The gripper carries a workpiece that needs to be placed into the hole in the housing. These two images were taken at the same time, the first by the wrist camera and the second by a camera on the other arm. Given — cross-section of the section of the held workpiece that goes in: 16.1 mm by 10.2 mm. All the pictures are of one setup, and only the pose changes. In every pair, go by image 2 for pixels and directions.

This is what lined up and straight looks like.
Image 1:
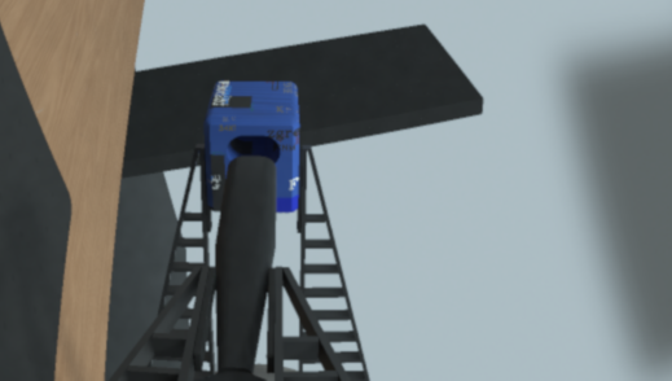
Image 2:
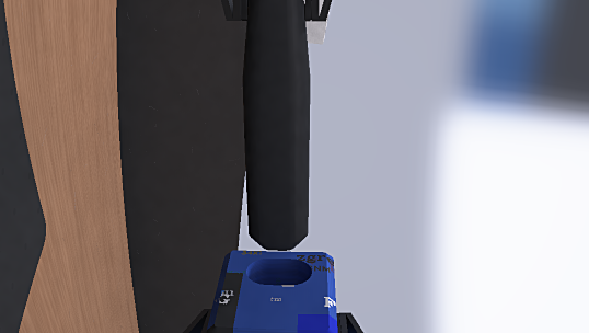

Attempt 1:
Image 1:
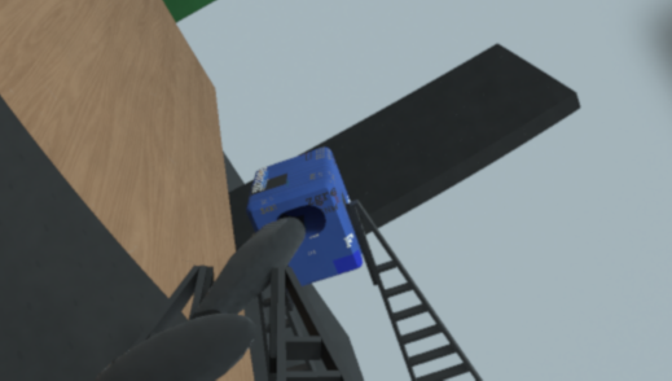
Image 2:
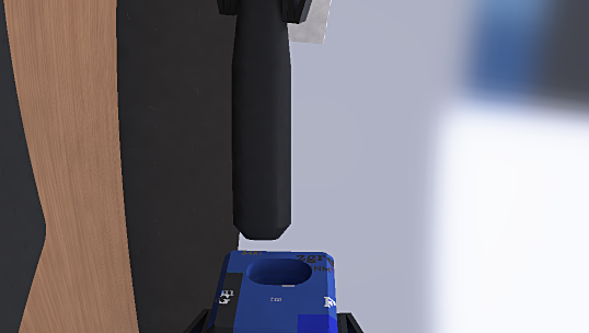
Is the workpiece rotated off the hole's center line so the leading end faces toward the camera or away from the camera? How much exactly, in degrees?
toward, 16.8°

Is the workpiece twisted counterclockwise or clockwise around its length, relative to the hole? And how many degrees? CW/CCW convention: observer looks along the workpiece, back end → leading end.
clockwise, 0.1°

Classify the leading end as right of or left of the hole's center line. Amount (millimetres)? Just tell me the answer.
left, 4.4 mm

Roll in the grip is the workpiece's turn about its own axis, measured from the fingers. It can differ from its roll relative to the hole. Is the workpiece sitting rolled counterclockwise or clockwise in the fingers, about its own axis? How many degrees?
counterclockwise, 19.3°

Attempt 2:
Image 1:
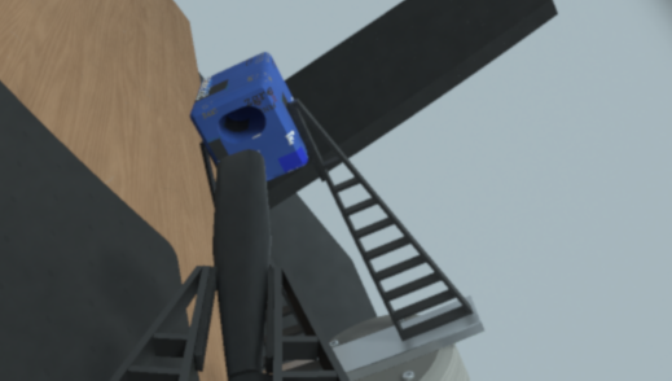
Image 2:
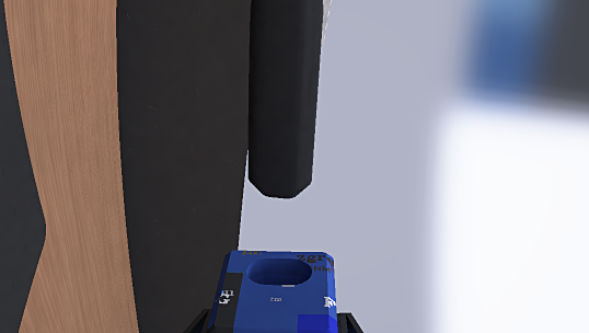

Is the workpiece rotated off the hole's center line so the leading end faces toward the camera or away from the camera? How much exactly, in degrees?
away, 4.0°

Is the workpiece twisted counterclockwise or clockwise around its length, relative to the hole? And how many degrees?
clockwise, 4.6°

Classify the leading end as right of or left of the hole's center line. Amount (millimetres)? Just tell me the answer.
right, 0.4 mm

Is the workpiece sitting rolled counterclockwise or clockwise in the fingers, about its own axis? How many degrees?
counterclockwise, 21.1°

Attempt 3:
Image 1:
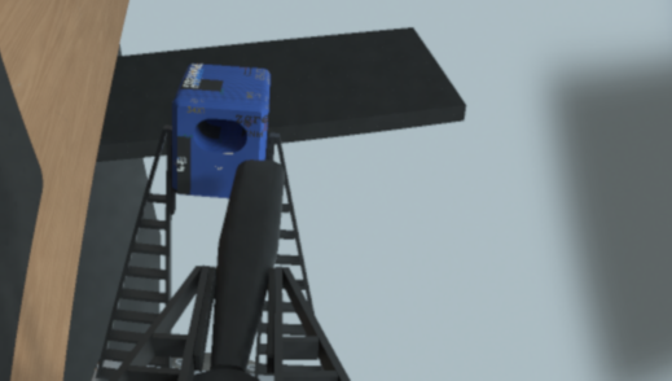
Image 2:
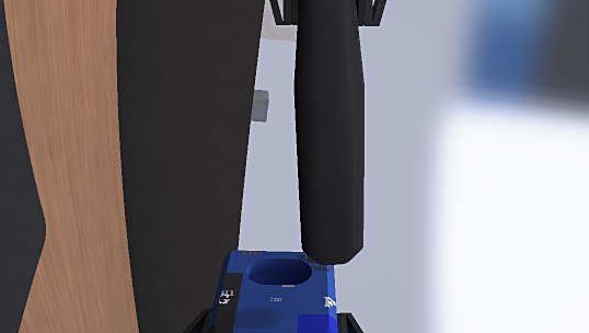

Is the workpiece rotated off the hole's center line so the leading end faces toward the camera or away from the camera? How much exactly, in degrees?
toward, 1.6°

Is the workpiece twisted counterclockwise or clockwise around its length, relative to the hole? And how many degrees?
counterclockwise, 3.9°

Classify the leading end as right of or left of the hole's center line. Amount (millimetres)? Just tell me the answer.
right, 14.6 mm

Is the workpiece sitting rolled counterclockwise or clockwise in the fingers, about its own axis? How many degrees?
0.0°

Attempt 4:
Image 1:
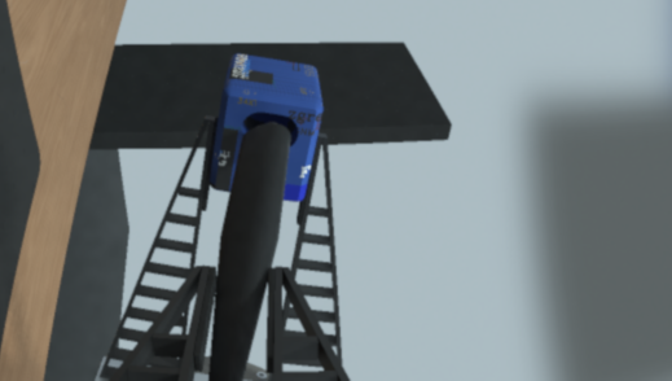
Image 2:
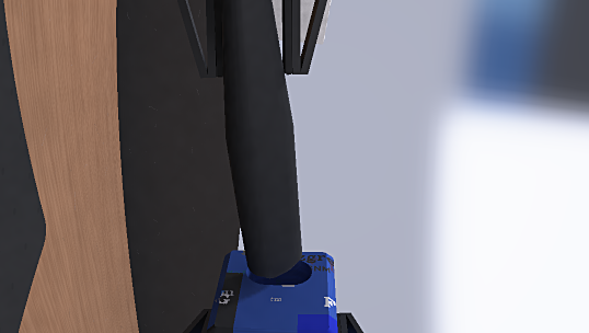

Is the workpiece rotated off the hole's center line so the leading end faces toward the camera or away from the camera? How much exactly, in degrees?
away, 12.6°

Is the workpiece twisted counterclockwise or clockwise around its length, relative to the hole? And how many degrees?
counterclockwise, 34.0°

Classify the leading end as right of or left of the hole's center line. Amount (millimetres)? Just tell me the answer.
left, 0.8 mm

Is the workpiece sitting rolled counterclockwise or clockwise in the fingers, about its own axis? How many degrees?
counterclockwise, 25.3°

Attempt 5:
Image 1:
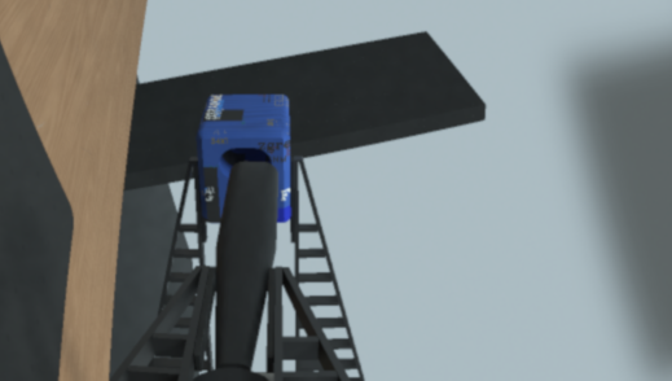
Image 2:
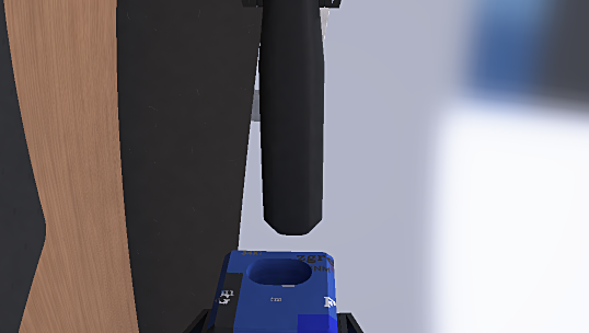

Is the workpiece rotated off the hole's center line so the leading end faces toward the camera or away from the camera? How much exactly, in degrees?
toward, 1.2°

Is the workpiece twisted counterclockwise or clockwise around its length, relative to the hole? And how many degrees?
clockwise, 1.1°

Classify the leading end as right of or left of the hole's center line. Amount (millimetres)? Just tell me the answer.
right, 4.0 mm

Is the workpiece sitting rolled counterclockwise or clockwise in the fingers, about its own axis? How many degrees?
0.0°
